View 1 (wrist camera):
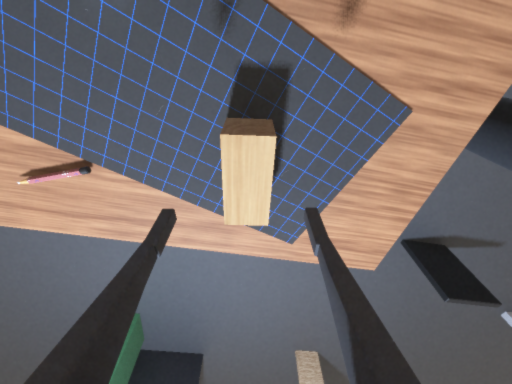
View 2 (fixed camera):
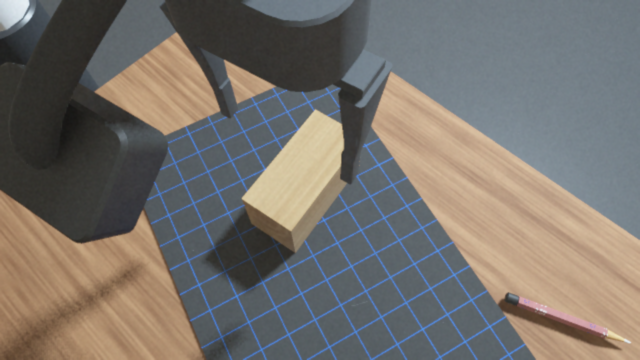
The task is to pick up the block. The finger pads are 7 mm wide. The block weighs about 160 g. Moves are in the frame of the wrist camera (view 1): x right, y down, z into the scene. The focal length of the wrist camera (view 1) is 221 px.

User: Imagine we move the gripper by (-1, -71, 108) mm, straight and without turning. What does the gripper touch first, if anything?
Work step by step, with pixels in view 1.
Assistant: Path of the gripper's tip: (240, 213) to (245, 144)
Height above the table: 120 mm to -9 mm
After 120 mm, a finger hits the table at (290, 150).
Answer: The table

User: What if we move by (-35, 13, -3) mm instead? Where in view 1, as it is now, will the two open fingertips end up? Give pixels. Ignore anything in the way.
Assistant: (121, 233) and (252, 232)

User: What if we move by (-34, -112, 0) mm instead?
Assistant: (125, 49) and (253, 49)

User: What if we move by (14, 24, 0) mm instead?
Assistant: (196, 249) and (324, 248)

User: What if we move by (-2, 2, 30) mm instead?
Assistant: (187, 212) and (293, 211)
